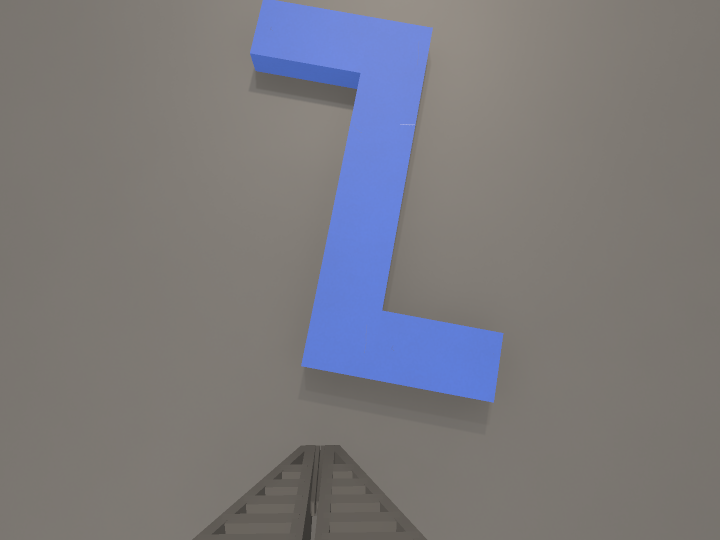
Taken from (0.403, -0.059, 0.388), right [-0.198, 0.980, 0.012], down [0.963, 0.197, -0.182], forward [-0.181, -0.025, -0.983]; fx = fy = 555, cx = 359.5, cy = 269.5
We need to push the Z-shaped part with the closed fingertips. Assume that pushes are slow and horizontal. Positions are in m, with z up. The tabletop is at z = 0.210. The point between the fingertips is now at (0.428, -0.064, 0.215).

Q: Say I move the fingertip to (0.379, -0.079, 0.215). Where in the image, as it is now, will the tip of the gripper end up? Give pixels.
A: (305, 283)

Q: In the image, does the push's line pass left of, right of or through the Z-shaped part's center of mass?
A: Left of it

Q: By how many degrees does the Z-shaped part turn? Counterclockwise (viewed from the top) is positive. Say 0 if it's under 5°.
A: -7

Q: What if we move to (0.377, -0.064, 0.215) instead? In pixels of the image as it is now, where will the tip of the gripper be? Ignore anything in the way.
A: (354, 285)
